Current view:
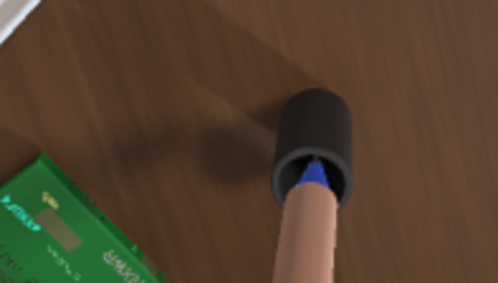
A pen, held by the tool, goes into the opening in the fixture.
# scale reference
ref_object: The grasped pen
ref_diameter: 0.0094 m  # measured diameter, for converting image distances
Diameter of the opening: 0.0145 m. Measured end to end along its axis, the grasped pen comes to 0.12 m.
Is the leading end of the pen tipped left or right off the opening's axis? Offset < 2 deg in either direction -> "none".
none

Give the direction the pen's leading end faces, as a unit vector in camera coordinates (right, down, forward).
[0.08, -0.49, 0.87]

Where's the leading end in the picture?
[316, 157]

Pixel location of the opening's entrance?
[311, 184]

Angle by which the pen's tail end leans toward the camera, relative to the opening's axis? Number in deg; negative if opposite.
-0.1

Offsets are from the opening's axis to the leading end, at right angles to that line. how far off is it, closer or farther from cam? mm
closer, 11.4 mm

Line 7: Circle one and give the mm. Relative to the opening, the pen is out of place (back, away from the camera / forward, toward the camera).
Forward, toward the camera, 11.4 mm

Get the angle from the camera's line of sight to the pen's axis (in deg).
27.5 deg

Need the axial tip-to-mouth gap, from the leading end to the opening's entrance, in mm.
9.2 mm

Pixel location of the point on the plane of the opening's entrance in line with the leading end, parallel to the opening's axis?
[317, 137]

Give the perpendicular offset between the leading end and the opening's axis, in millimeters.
11.4 mm
